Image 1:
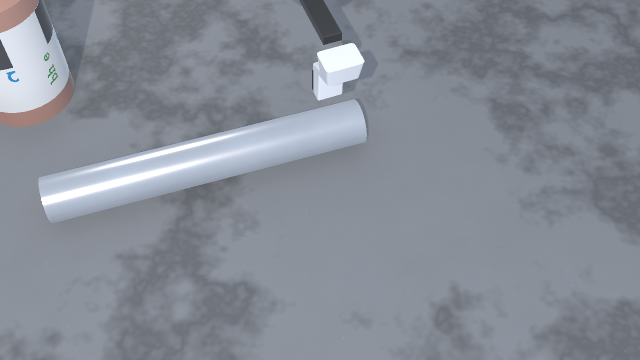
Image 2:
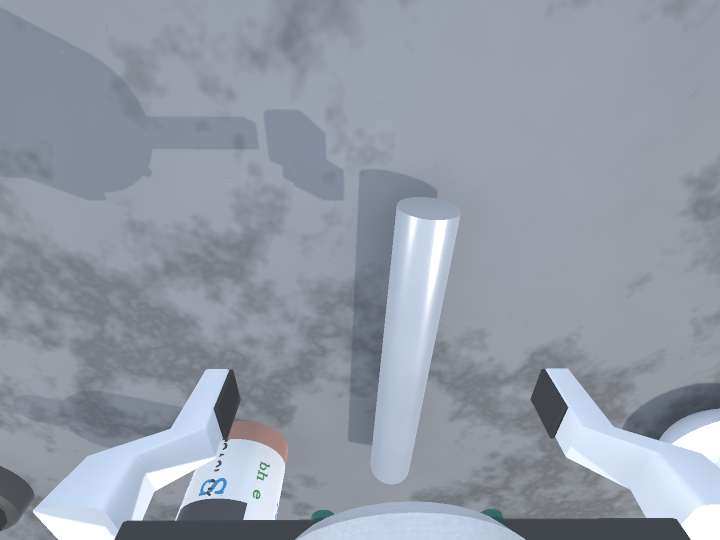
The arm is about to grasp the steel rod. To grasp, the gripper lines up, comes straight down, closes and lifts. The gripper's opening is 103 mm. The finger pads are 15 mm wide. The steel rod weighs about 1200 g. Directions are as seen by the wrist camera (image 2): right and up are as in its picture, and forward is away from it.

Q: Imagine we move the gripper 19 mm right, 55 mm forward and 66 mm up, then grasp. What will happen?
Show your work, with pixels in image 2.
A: Open fingertips: [312, 216] and [518, 216]
Their height above the table: 9 mm
Way in: clear.
The fingers overlap it by 21 mm from their tips.
Width at the pads: 30 mm
Once gripped, the pads press on it head-on.
Weight: about 1200 g
Center of mass: [404, 367], 101 mm horizontally from the middle of where it's gripped
That's more twist than the pads can resist.
Answer: It swings in the fingers, since they grip too far from its center of mass.

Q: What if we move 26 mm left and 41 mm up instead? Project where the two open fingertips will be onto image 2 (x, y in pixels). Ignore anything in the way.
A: [163, 265] and [461, 265]

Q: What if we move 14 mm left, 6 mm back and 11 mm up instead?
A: [189, 357] and [501, 356]
